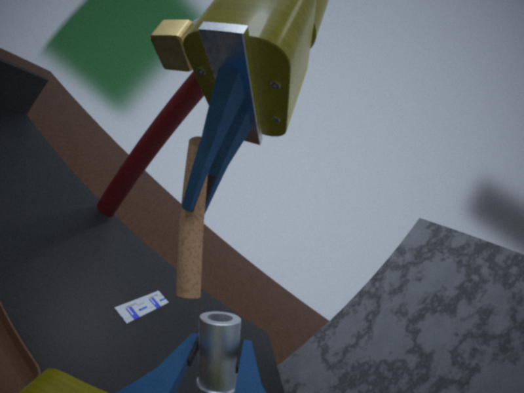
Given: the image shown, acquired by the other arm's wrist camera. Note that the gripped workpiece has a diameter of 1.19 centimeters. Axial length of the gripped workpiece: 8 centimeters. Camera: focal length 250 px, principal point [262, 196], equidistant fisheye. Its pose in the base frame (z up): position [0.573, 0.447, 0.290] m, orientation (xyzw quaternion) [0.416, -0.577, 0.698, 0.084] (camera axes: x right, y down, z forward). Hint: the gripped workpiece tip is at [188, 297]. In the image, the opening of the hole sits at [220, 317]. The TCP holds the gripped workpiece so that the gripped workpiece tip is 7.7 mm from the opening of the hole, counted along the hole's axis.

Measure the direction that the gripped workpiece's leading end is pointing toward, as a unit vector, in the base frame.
[-0.67, -0.11, -0.74]
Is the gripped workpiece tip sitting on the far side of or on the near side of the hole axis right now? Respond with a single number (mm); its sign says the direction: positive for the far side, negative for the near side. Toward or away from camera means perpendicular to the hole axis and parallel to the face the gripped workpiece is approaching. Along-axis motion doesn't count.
5
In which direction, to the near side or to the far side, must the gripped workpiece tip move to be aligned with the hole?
Near side
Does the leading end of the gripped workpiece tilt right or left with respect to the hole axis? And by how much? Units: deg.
1.4° right
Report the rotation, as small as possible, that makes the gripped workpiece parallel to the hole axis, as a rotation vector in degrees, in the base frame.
[-1, -3, 2]
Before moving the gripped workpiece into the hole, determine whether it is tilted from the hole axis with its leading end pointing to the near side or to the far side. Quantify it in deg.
3.3° to the near side
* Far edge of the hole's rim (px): [219, 313]
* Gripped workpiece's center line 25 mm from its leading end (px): [190, 246]
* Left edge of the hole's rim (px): [207, 316]
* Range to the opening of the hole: 12.2 cm
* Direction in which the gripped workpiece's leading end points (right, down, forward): [-0.03, 0.98, -0.22]
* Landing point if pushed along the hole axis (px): [187, 311]
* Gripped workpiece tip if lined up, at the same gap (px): [220, 302]
